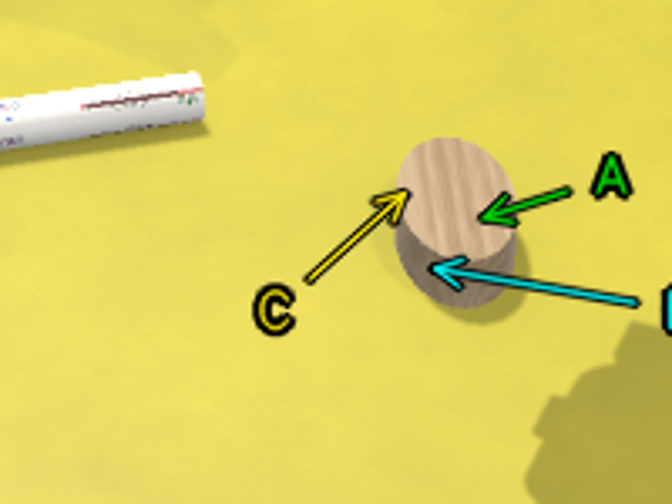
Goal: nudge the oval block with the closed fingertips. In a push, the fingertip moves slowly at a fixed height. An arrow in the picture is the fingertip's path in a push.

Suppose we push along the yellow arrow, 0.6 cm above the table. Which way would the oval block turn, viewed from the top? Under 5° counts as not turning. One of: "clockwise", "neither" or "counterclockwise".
clockwise
